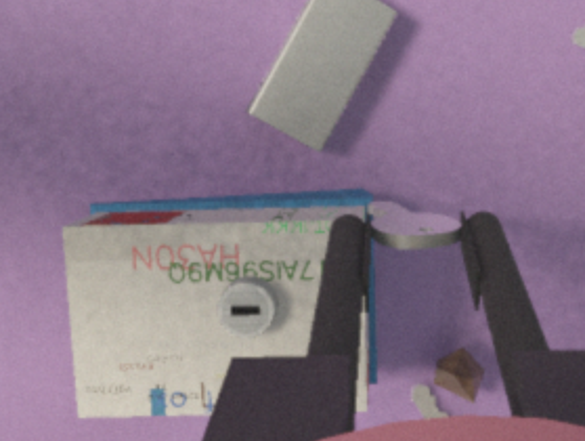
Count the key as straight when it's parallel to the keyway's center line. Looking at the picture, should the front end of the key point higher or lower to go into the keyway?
lower
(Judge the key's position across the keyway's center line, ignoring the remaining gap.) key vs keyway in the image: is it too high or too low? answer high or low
high
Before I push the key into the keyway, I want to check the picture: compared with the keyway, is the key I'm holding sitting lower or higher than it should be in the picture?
higher
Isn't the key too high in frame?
Yes
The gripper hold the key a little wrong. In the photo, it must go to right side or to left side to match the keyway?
Left side
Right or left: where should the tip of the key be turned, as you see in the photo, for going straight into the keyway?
right
